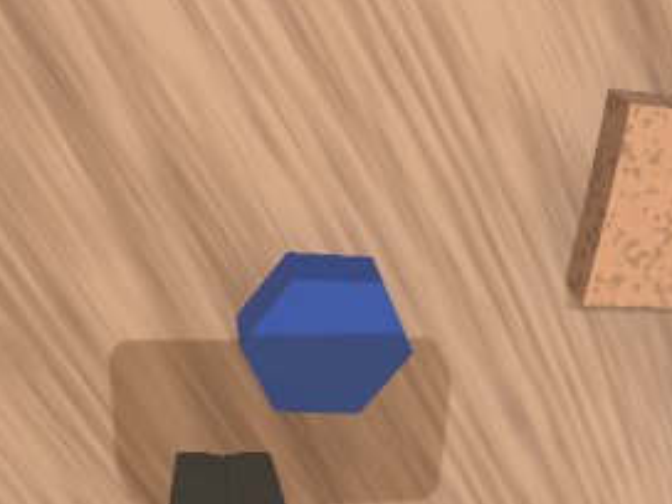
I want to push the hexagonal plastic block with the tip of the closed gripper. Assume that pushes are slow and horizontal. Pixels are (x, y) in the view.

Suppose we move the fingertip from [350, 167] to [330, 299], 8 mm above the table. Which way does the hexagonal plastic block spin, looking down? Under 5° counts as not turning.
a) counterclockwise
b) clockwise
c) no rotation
c
